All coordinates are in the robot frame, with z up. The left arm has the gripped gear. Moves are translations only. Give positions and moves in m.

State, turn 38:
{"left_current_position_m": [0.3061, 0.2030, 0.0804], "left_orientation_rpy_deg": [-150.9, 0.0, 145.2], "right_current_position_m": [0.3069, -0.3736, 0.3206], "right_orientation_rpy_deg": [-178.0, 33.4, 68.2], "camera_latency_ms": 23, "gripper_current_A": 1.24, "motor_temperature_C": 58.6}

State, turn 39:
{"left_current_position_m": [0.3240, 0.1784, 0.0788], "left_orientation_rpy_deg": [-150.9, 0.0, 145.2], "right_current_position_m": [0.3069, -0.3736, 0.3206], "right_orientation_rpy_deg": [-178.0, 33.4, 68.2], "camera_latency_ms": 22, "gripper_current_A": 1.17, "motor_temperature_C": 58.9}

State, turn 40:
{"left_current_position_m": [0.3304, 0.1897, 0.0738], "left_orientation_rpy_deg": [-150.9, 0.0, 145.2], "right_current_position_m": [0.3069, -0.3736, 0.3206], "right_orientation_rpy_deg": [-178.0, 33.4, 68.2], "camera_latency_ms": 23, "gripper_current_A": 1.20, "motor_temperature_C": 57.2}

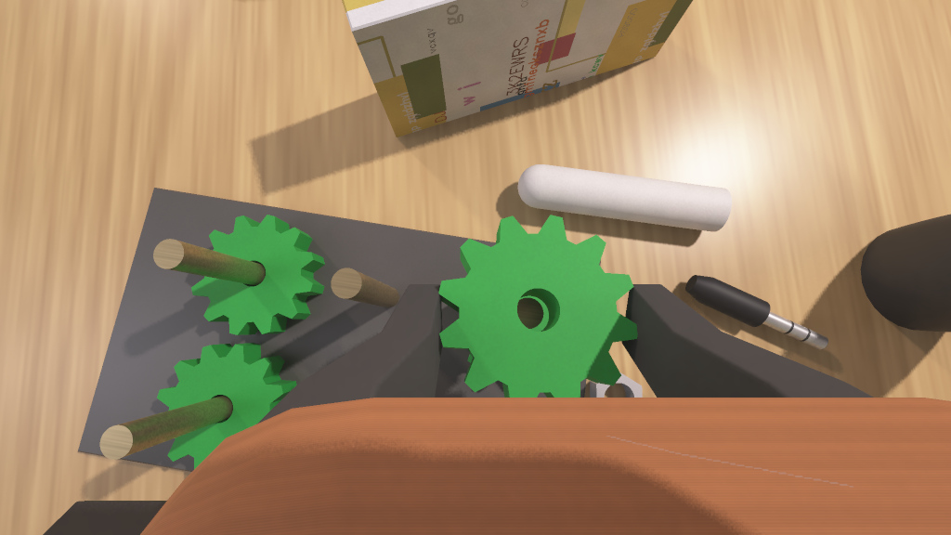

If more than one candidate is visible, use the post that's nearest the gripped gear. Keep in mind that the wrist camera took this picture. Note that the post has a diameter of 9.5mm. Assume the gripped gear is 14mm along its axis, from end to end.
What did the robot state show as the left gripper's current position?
[0.3304, 0.1897, 0.0738]

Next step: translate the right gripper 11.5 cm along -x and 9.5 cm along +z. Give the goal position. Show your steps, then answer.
Now at [0.3069, -0.3736, 0.3206]
Move by [-0.1150, 0.0000, 0.0950]
x: 0.3069 - 0.1150 = 0.1919
y: -0.3736 + 0.0000 = -0.3736
z: 0.3206 + 0.0950 = 0.4156
Answer: [0.1919, -0.3736, 0.4156]
